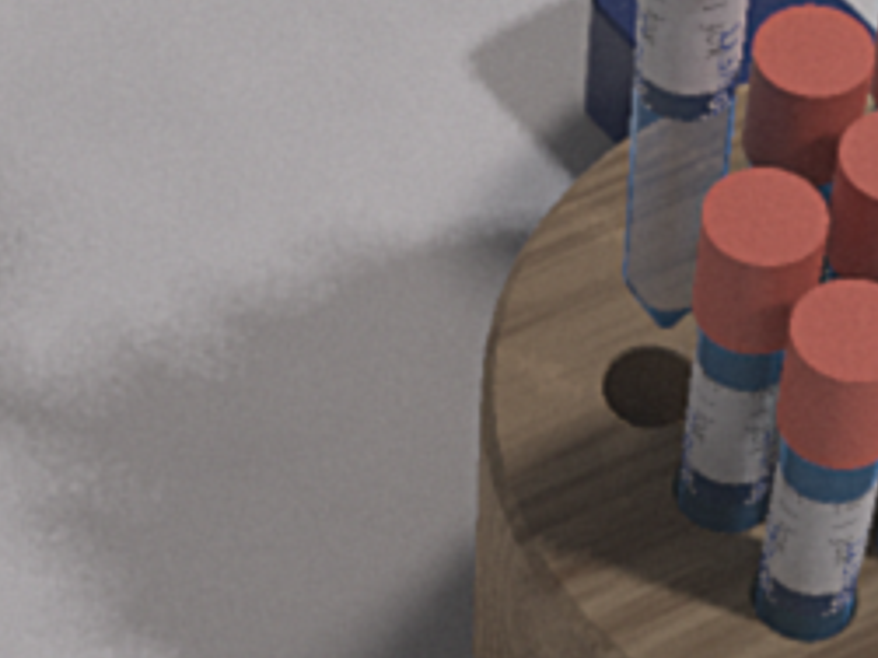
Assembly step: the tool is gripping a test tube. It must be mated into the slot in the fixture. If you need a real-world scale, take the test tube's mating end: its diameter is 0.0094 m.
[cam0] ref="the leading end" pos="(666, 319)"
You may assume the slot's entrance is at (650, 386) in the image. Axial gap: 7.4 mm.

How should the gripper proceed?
Swing the test tube's top 3° away from the camera, pivoting on its leading end. Shift the test tube 0.8 mm left and 3.1 mm toward the camera. Then push it straight in.
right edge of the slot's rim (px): (699, 391)
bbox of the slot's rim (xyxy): [602, 347, 699, 426]
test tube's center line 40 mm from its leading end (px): (686, 68)
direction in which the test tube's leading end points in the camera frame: [0.03, 0.52, 0.85]
